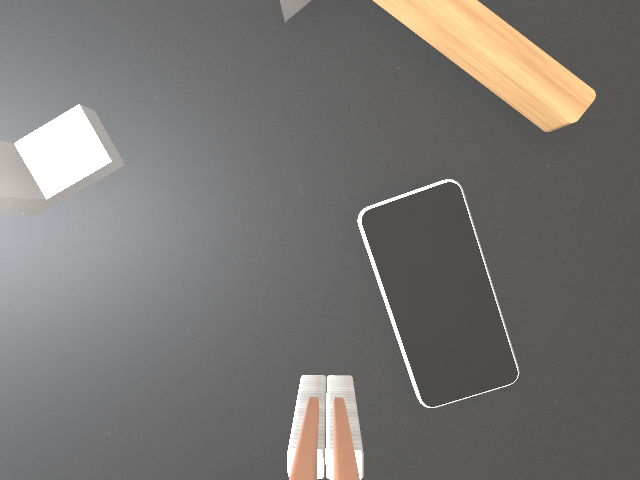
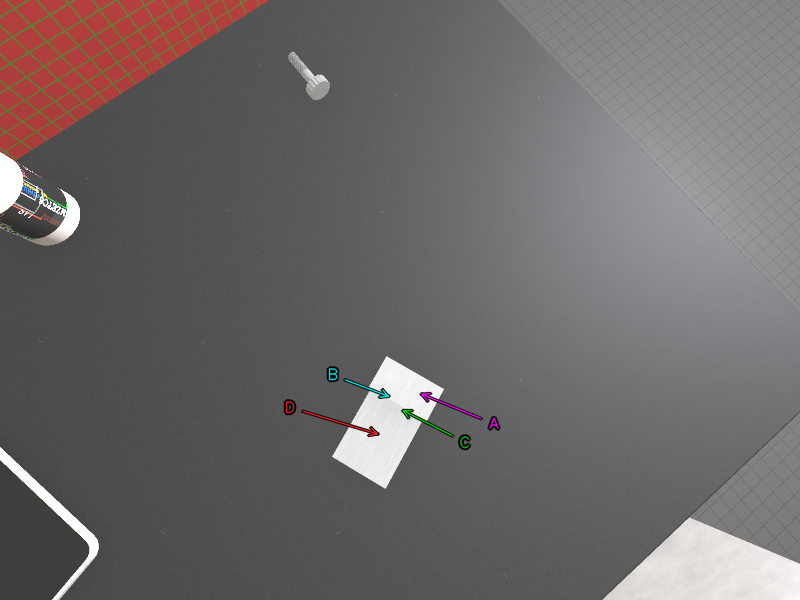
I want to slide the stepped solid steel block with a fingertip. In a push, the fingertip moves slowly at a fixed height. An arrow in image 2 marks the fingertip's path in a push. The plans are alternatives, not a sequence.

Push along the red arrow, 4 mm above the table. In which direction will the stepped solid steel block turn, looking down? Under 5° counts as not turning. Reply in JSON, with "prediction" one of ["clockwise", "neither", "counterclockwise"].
{"prediction": "counterclockwise"}

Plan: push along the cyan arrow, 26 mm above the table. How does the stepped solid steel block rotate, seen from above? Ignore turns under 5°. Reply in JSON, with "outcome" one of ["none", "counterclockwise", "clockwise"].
{"outcome": "clockwise"}
